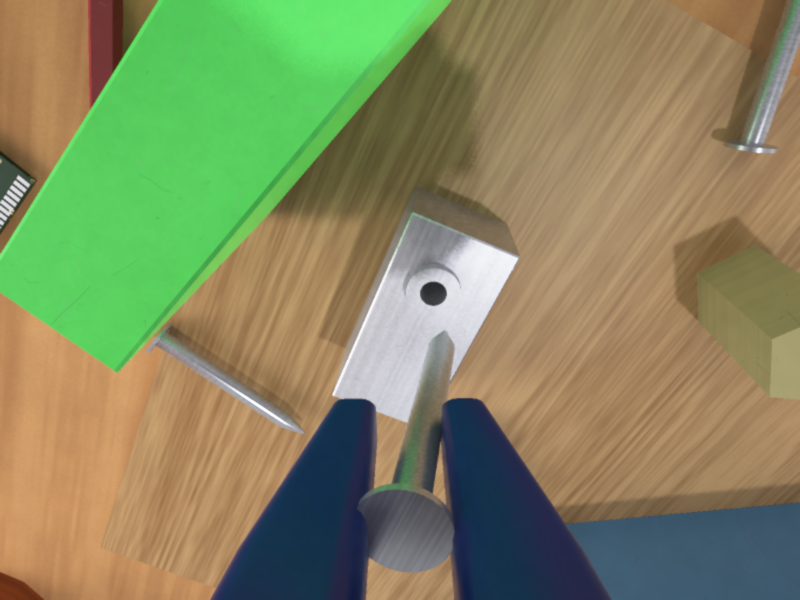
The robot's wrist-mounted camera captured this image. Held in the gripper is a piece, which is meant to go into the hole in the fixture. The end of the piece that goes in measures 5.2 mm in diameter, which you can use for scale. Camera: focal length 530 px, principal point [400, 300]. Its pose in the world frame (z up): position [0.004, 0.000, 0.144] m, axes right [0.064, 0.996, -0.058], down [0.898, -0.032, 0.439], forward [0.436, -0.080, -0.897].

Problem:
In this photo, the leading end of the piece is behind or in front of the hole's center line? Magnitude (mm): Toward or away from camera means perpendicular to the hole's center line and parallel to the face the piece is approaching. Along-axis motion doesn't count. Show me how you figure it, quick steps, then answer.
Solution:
Tip at [444, 331], hole at [433, 293]
Gap along the axis ≈ 19.3 mm
Pushed straight in, it lands at [443, 292]
Its miss has a component of 1.2 px toward the viewer
Scale that way ≈ 3.75 px/mm
Offset = 1.2 / 3.75 = 0.3 mm
=> 0.3 mm in front
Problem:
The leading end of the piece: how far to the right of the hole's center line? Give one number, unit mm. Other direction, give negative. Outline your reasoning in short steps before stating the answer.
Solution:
Tip at [444, 331], hole at [433, 293]
Gap along the axis ≈ 19.3 mm
Pushed straight in, it lands at [443, 292]
Its miss has a component of 10.0 px to the right
Scale that way ≈ 4.16 px/mm
Offset = 10.0 / 4.16 = 2.4 mm
=> 2.4
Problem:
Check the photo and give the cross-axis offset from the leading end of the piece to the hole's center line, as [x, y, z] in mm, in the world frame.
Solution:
[0.3, -2.4, 0.0]
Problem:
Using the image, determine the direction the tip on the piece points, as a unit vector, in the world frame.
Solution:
[0.11, 0.10, -0.99]
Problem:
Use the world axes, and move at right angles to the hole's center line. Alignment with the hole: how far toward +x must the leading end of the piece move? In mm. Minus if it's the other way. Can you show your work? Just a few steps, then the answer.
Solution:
Move to the right ≈ -2.4 mm, along [0.02, 1.00, 0.00]
Move away from the viewer ≈ 0.3 mm, along [1.00, -0.02, 0.00]
x: -2.4 × 0.02 + 0.3 × 1.0 = 0.3 mm
=> 0.3
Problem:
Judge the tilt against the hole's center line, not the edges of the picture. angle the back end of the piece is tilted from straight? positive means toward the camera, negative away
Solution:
+6°
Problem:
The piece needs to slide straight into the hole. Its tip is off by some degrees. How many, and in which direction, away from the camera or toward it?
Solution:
6 degrees, away from the camera.
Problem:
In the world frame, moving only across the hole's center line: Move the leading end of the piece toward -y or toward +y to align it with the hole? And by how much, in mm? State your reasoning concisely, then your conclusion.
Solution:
Move to the right ≈ -2.4 mm, along [0.02, 1.00, 0.00]
Move away from the viewer ≈ 0.3 mm, along [1.00, -0.02, 0.00]
y: -2.4 × 1.0 + 0.3 × -0.02 = -2.4 mm
=> 2.4 mm -y
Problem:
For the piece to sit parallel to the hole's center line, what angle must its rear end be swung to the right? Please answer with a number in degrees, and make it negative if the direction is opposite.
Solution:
6
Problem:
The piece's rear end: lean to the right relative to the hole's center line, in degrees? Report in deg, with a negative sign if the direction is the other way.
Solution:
-6
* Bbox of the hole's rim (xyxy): [419, 281, 446, 305]
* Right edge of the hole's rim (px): [446, 293]
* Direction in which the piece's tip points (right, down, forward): [0.16, -0.34, 0.93]
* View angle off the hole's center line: 25°
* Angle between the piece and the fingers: 12°
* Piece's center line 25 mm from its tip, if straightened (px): [447, 406]
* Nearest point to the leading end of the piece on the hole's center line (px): [433, 333]
